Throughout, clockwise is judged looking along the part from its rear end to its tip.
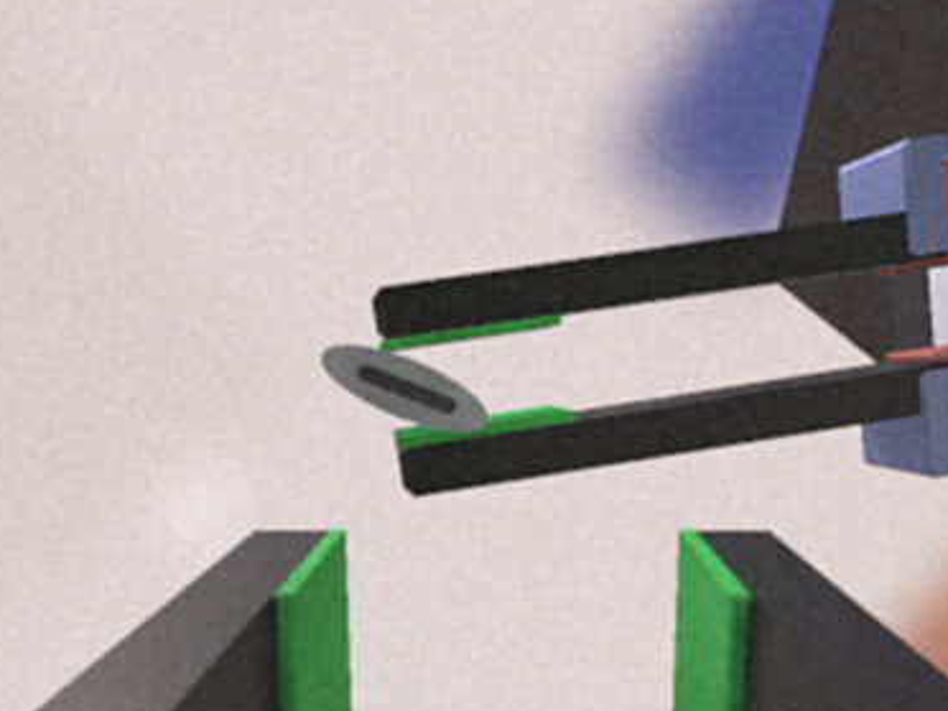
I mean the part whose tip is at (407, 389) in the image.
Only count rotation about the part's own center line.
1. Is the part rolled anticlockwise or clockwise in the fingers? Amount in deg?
31 degrees anticlockwise
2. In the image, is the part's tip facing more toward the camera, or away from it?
Toward
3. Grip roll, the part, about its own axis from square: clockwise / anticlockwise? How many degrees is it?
31 degrees anticlockwise
